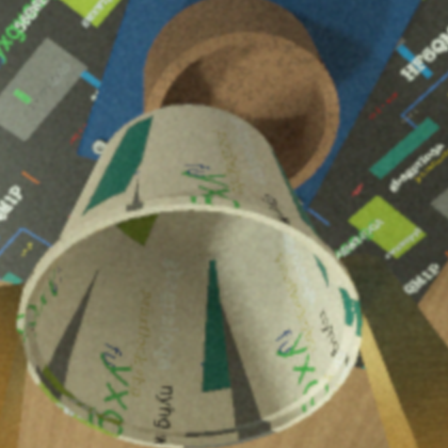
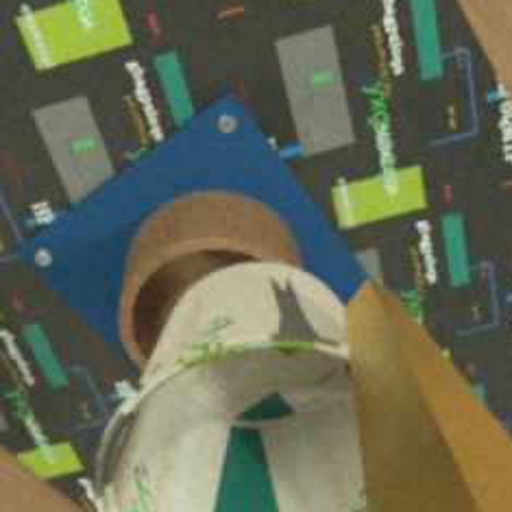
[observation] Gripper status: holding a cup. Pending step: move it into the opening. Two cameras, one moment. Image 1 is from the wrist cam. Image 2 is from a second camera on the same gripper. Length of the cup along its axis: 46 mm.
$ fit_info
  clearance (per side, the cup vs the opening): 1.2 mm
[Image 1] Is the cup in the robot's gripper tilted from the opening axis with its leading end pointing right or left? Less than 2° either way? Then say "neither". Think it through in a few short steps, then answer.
Leading end at [187, 185]
30 mm back along its center line: [188, 278]
If it were straight, that would be at [196, 273]
The difference has a component of 9.0 px left
At about 5.41 px/mm, that's 9.0 / 5.41 = 1.7 mm
Its tail end leans asin(1.7 / 30) = 3° that way, so its leading end points right
Answer: right
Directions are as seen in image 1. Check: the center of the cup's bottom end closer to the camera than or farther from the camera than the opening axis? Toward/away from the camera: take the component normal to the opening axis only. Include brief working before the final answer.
Image 1: leading end at [187, 185], opening at [242, 125]
Image 2: leading end at [258, 346], opening at [215, 323]
Let g be the gap along the axis, d the offset away from image 1's camera, and s the offset to the right in image 1
s ≈ -14.7 mm
In image 1 it looks 9.9 mm out along the axis: 0.48 g + 0.87 d + 0.07 s = 9.9
In image 2 it looks 5.2 mm out along the axis: 0.54 g - 0.34 d + 0.77 s = 5.2
Solving: g = 28.6 mm, d = -3.2 mm
Answer: closer
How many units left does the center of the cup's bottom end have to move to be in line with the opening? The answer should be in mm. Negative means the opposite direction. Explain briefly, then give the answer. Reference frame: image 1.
Leading end at [187, 185], opening at [242, 125]
Gap along the axis ≈ 28.4 mm
Pushed straight in, it lands at [181, 124]
Its miss has a component of 59.7 px left
Scale that way ≈ 4.05 px/mm
Offset = 59.7 / 4.05 = 14.7 mm
Answer: -14.7
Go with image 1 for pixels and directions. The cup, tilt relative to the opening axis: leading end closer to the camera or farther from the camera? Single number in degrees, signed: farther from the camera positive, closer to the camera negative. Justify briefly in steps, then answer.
If it were straight, the cup would be seen about 33° from end-on
It's seen about 35° from end-on
Its tail end leans 35 - 33 = 2° farther from the camera, so its leading end points closer to the camera
Answer: -2
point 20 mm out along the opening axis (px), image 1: [252, 166]
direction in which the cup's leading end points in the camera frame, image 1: [0.00, -0.58, 0.82]
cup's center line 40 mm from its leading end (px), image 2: [270, 467]
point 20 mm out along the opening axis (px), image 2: [217, 370]
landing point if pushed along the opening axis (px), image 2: [251, 280]
